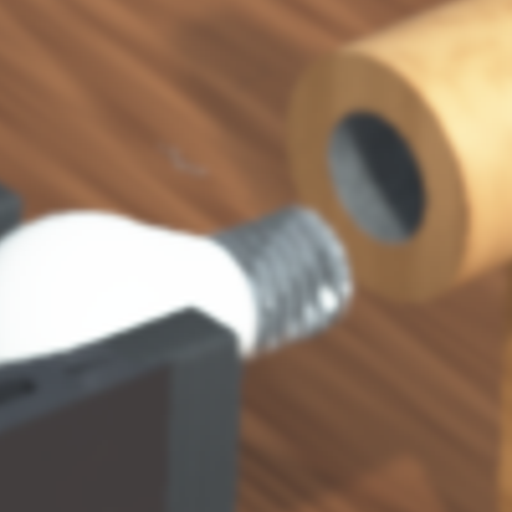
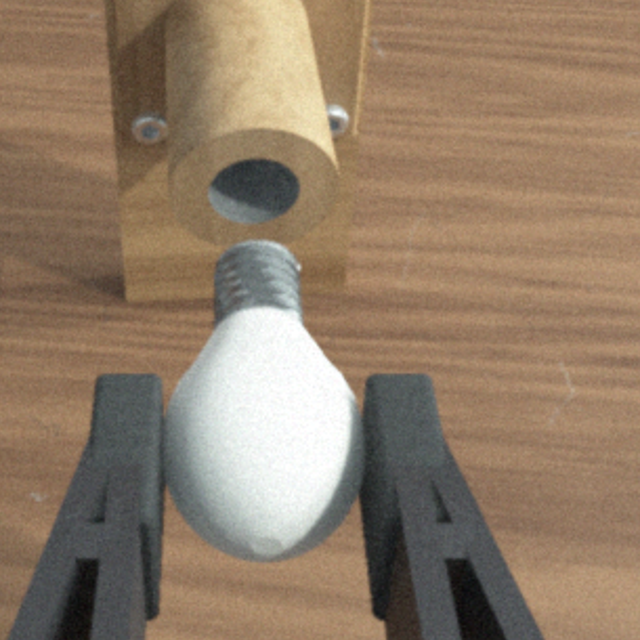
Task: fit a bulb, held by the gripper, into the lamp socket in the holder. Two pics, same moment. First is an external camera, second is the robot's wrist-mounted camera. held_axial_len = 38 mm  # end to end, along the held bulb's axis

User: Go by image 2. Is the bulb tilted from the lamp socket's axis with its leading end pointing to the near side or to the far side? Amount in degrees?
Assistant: Far side, 3°

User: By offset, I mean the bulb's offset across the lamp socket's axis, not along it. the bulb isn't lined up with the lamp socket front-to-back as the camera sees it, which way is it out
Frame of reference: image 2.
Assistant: back, away from the camera

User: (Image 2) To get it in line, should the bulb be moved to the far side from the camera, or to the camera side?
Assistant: To the camera side, 6.5 mm.

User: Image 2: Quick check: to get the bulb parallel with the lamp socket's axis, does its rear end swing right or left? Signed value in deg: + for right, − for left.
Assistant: 3

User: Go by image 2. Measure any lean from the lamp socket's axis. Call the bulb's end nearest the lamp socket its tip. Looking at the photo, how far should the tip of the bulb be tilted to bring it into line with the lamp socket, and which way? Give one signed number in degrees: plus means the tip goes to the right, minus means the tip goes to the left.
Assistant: -3°
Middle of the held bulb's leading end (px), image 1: [311, 267]
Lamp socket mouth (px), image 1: [377, 176]
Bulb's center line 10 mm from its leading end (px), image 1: [225, 298]
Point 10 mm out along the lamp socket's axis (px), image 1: [297, 212]
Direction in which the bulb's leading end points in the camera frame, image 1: [0.73, -0.21, 0.65]
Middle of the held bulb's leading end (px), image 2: [256, 267]
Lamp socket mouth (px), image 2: [254, 191]
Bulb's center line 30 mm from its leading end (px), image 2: [264, 473]
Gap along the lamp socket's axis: 7.9 mm
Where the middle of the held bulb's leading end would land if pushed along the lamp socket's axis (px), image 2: [251, 223]
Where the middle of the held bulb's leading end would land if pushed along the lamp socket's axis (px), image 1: [374, 238]
